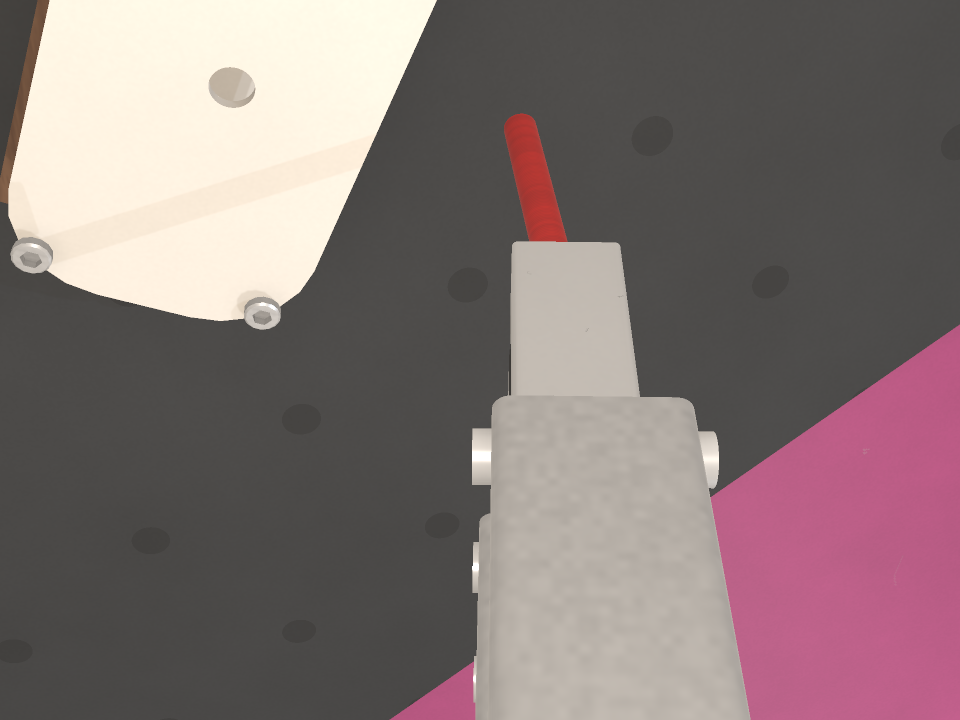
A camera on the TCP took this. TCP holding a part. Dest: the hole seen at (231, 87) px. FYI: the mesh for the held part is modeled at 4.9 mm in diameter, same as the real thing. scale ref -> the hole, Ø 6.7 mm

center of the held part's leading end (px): (520, 127)
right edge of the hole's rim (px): (255, 86)
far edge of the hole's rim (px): (235, 107)
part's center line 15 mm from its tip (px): (534, 187)
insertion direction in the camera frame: [-0.11, -0.69, 0.71]
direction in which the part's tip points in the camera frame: [-0.11, -0.69, 0.71]
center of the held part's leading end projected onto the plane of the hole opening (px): (514, 104)
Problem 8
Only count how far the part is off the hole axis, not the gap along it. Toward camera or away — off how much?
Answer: 6.3 mm away from the camera.
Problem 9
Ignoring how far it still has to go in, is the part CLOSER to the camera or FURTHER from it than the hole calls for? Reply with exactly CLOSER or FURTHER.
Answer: FURTHER
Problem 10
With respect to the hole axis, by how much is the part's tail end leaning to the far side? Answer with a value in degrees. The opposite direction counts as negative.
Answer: 0
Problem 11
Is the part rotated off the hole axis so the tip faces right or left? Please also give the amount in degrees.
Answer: 0 deg
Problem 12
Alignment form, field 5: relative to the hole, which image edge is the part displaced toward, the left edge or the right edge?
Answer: Right edge
